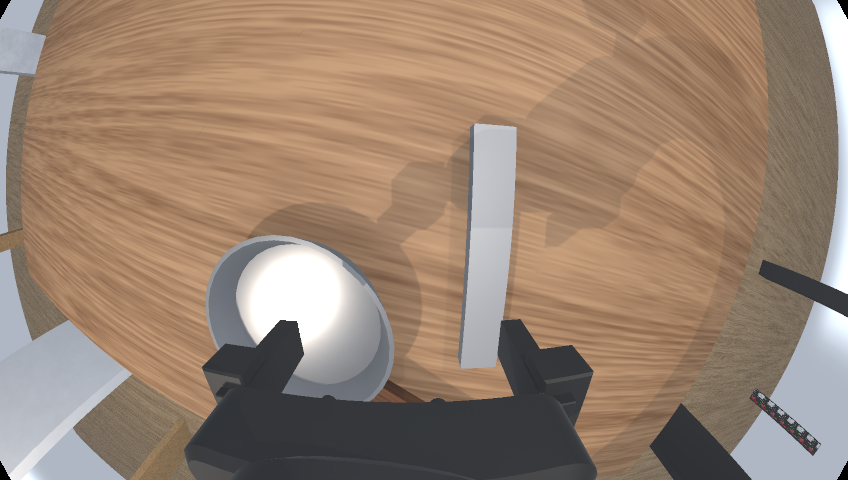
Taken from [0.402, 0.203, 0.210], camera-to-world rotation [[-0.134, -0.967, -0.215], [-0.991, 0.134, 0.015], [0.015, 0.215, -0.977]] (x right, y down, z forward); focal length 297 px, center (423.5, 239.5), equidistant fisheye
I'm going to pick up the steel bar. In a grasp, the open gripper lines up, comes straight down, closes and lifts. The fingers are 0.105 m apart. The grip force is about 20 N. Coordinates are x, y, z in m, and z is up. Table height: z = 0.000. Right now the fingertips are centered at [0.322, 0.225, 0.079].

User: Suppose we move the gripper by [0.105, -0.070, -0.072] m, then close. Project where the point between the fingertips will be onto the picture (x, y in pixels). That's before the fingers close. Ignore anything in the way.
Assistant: [483, 130]

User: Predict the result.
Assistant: It swings in the fingers, since they grip too far from its center of mass.

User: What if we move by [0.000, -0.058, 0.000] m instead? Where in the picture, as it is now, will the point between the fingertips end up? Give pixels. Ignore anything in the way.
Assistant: [509, 325]

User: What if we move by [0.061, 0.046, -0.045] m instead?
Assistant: [315, 221]
